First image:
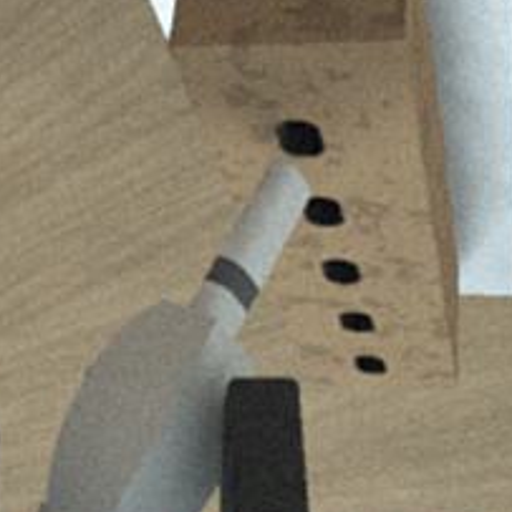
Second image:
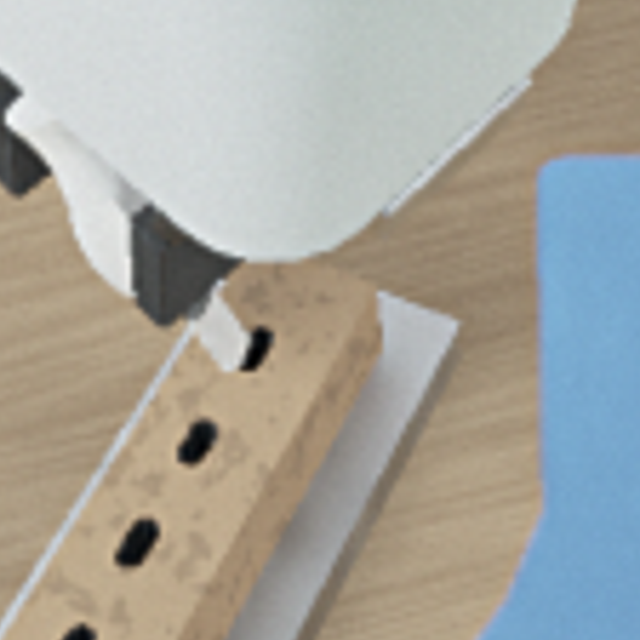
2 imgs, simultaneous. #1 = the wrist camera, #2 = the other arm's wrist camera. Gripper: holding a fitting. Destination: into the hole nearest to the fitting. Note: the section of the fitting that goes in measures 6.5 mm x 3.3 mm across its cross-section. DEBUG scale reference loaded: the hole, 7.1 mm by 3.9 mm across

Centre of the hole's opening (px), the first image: [300, 139]
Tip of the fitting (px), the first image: [291, 176]
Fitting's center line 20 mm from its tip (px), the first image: [195, 351]
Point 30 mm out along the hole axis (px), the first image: [273, 442]
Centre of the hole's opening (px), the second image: [254, 349]
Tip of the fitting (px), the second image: [235, 353]
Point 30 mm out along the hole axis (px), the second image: [228, 236]
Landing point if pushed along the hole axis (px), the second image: [237, 362]
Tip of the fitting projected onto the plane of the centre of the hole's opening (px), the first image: [293, 153]
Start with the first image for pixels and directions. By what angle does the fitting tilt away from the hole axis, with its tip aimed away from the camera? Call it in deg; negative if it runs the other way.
-4
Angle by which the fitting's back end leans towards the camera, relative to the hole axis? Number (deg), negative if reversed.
-4
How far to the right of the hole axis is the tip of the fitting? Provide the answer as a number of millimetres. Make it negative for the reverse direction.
-1
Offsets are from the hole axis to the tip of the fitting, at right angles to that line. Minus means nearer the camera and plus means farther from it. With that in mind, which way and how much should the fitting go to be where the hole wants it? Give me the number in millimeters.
-3 mm
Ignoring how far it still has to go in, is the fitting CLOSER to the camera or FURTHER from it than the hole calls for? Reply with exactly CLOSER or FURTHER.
FURTHER
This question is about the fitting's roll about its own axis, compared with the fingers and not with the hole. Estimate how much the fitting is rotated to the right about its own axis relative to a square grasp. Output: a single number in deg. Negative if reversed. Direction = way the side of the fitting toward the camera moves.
-30
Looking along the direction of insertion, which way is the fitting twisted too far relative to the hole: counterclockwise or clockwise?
counterclockwise
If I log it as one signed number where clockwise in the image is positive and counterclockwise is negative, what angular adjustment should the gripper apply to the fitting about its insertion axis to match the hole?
12°
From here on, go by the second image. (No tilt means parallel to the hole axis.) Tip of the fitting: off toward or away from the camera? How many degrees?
Toward, 15°
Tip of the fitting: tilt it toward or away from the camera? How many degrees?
Away, 15°
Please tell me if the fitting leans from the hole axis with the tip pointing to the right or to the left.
Right
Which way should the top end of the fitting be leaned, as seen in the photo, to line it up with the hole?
Right
